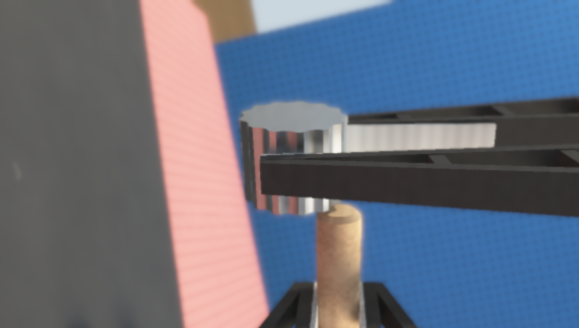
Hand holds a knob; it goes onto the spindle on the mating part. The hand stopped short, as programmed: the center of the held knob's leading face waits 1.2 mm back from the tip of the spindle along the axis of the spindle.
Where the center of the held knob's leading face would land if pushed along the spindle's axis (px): (295, 200)
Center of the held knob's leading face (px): (295, 193)
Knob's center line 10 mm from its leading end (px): (294, 135)
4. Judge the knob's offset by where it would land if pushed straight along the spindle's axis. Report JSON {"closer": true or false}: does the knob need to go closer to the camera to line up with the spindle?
{"closer": true}
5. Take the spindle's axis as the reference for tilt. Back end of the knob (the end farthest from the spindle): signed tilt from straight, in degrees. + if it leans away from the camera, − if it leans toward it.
-3°
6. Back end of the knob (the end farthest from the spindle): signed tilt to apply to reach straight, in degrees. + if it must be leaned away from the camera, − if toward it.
3°
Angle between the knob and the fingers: 90°
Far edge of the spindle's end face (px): (338, 203)
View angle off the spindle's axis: 67°
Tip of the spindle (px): (338, 210)
